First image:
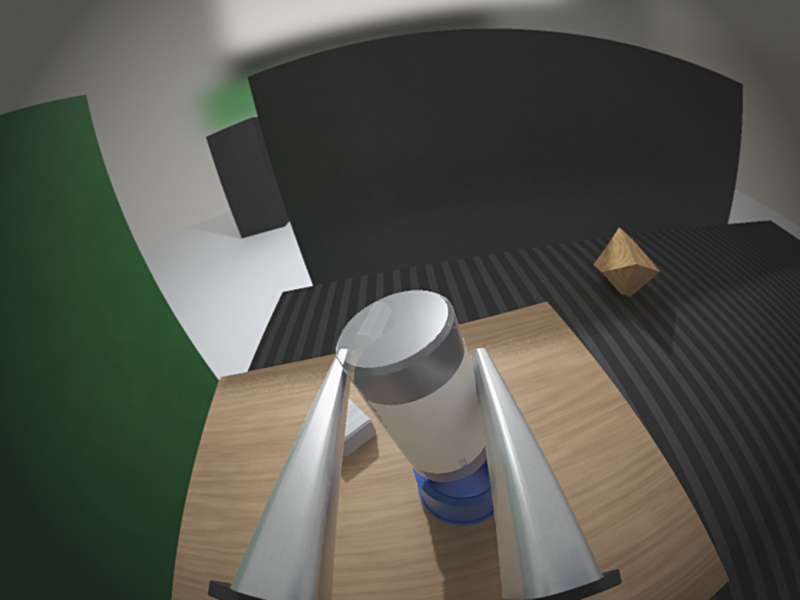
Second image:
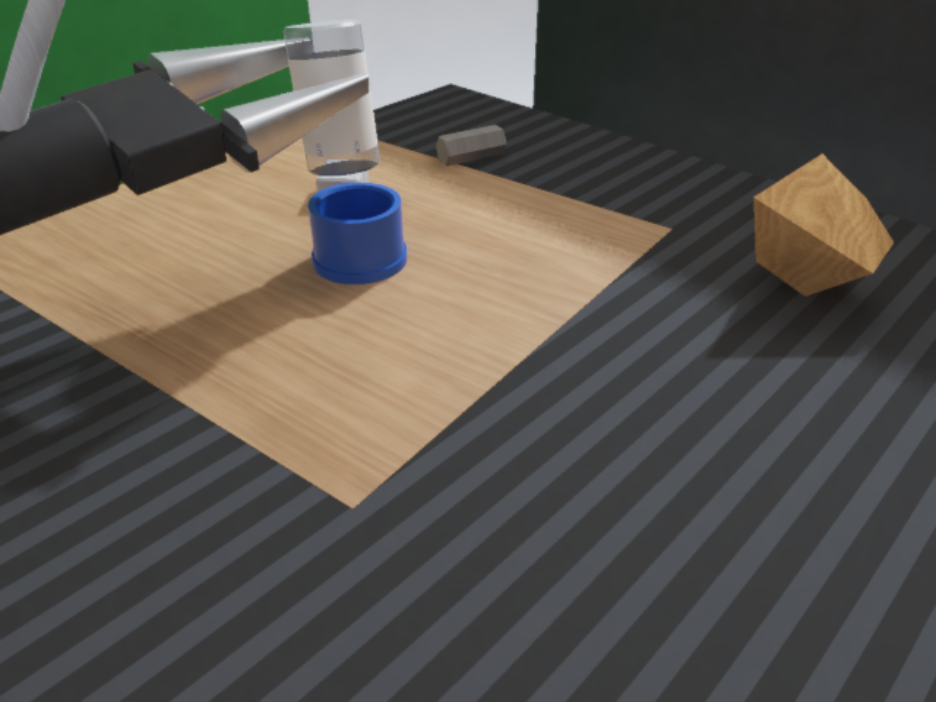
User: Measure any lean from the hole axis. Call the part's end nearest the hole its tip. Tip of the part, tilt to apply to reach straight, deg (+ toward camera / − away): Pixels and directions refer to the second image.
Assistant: -11°
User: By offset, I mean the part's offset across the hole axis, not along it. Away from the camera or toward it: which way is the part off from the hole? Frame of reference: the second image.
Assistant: away
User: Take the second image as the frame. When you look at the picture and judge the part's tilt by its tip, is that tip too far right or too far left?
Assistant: The tip is too far right.
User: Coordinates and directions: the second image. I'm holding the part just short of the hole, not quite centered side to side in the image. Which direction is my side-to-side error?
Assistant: Leftward.
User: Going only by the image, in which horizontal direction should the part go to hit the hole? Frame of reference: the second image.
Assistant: Rightward
